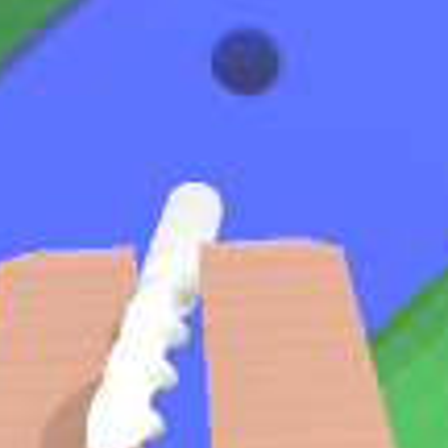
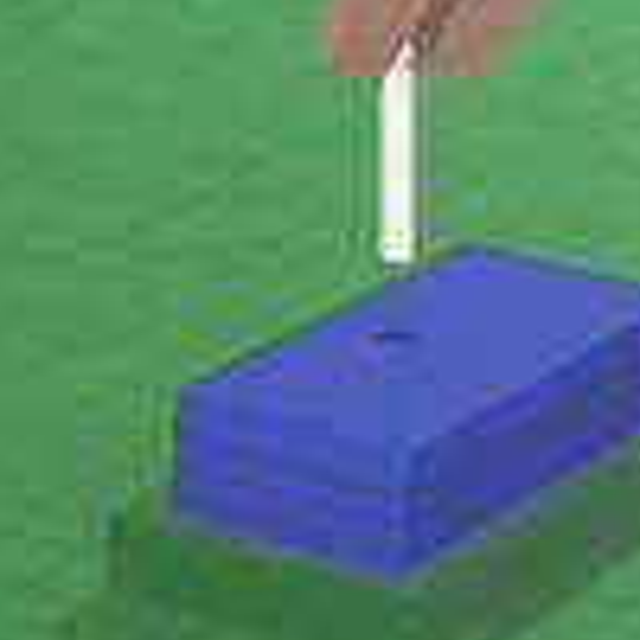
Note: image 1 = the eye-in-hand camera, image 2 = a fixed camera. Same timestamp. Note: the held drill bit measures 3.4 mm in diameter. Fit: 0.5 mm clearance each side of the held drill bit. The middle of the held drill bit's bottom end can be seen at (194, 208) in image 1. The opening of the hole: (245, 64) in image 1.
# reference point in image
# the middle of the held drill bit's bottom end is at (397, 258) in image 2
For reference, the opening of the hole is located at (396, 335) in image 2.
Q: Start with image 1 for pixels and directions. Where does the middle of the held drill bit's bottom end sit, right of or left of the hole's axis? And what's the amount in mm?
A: Left, 3.6 mm

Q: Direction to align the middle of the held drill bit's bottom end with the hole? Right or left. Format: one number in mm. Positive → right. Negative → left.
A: +3.6

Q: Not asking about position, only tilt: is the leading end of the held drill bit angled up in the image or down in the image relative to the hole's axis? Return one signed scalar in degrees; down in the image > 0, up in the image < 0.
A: 0

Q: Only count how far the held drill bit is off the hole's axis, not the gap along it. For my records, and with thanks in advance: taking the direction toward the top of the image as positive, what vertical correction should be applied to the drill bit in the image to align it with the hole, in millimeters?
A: +7.1 mm

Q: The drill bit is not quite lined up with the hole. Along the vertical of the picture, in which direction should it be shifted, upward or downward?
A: Upward

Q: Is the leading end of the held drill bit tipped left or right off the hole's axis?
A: Right
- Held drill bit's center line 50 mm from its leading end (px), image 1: (123, 430)
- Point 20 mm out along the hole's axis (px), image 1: (258, 114)
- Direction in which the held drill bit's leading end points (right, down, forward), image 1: [-0.01, -0.15, 0.99]
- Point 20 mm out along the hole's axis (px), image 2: (411, 163)
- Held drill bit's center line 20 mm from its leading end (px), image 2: (398, 83)
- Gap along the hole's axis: 11.6 mm
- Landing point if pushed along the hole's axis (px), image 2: (388, 358)
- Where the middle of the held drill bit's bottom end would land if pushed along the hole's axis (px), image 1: (191, 173)
